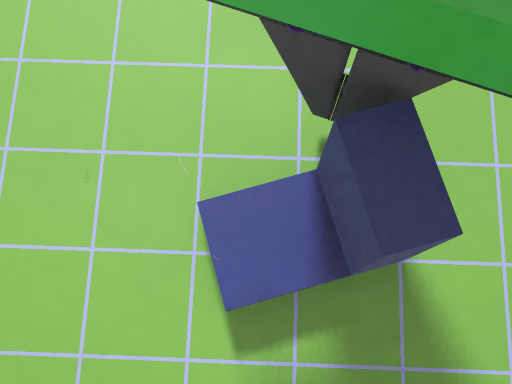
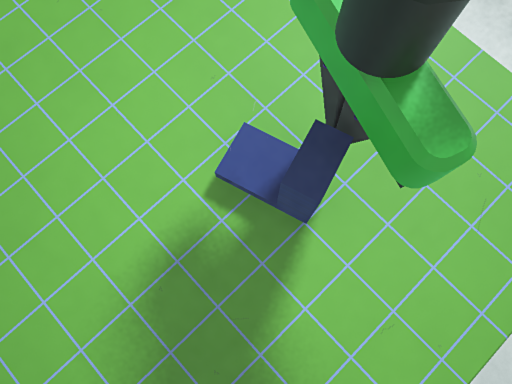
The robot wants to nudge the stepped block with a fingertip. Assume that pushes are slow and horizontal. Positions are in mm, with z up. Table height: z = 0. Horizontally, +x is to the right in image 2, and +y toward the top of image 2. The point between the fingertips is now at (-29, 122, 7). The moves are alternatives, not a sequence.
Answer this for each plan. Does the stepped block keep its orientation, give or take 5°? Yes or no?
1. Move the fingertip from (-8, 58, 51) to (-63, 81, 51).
No
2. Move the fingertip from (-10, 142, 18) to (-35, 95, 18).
No
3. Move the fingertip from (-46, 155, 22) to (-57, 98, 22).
No
